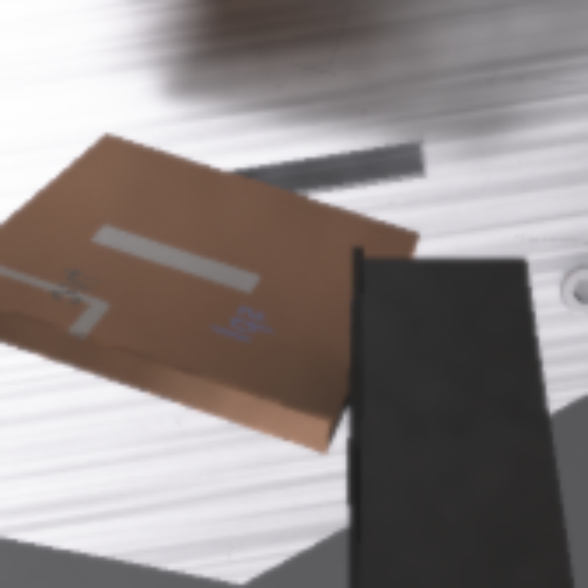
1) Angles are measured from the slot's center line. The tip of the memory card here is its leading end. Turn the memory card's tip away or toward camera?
toward
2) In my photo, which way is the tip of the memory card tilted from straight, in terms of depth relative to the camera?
Away from the camera
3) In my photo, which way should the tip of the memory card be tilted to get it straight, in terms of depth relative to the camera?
Toward the camera
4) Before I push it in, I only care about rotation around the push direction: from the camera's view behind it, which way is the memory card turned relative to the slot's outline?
Clockwise
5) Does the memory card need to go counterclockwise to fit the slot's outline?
Yes
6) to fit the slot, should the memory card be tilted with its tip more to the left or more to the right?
left
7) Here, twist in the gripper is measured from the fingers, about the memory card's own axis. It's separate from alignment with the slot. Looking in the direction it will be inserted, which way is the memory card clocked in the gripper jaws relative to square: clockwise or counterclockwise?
Clockwise
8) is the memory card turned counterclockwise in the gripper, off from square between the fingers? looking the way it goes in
no
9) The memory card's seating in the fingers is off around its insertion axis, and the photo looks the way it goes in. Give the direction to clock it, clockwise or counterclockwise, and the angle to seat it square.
counterclockwise, 14.8°
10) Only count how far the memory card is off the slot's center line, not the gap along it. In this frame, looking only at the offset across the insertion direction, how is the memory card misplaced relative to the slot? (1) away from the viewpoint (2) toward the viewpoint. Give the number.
2
